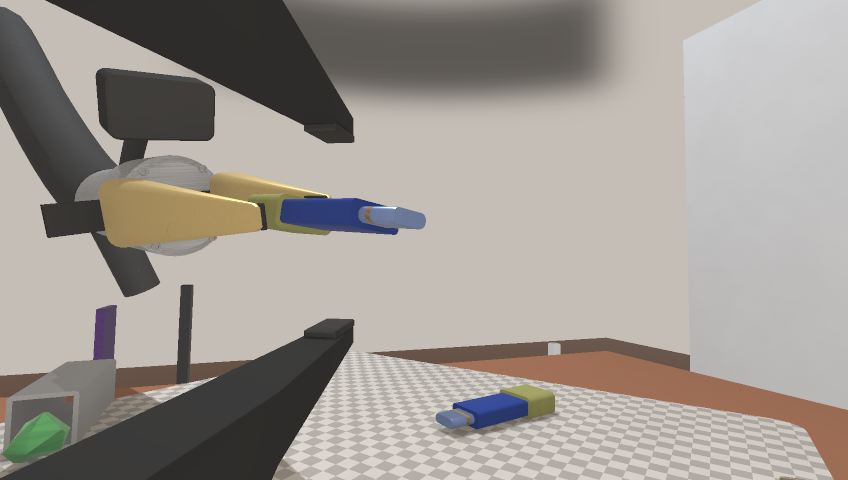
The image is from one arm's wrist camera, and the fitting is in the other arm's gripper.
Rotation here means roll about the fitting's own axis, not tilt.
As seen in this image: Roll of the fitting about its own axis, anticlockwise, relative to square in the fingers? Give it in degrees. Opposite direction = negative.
-17
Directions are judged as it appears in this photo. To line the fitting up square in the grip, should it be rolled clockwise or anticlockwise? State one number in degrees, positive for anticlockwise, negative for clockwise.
17
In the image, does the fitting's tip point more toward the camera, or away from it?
toward
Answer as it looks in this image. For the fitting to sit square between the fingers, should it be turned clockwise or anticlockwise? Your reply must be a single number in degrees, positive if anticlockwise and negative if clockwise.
17
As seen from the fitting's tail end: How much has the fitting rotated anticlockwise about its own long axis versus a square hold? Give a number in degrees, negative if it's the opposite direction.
17
